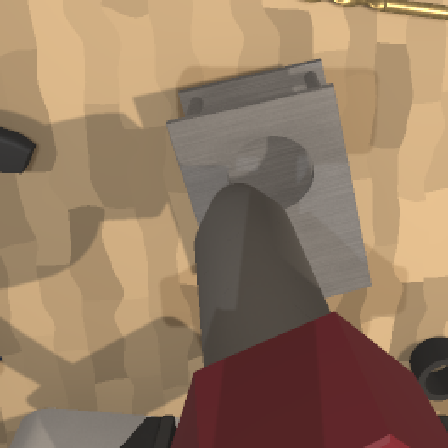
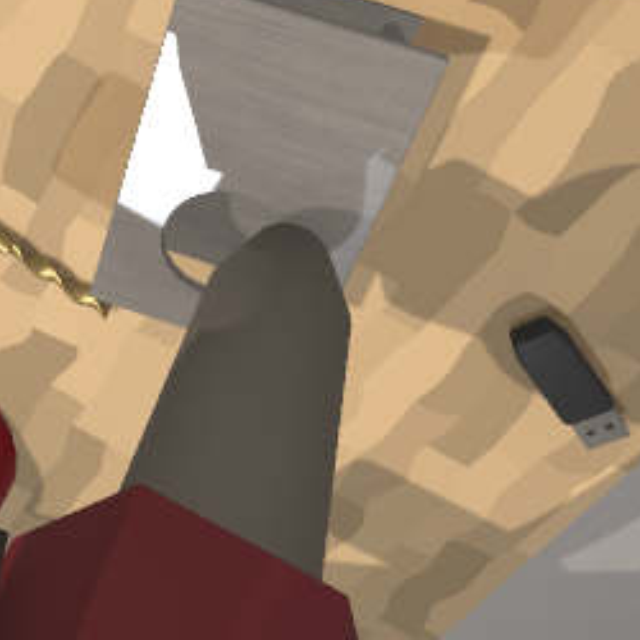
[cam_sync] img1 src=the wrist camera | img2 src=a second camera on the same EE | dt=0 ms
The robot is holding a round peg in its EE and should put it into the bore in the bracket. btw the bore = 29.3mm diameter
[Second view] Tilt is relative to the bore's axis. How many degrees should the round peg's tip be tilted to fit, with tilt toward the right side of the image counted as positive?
-11°
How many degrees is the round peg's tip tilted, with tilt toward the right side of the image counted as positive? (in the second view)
11°
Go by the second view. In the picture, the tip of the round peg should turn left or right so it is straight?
left
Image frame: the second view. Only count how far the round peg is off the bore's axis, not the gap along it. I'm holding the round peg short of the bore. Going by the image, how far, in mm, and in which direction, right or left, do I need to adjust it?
15 mm, left
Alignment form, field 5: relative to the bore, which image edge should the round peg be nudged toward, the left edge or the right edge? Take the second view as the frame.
Left edge
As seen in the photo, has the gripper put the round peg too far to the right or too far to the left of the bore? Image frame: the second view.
It has put it too far to the right.
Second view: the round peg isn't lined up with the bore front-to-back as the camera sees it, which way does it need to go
back, away from the camera
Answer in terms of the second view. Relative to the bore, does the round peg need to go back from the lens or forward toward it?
Back from the lens, 2 mm.
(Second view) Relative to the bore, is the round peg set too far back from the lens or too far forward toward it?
Too far forward toward the lens, 2 mm.
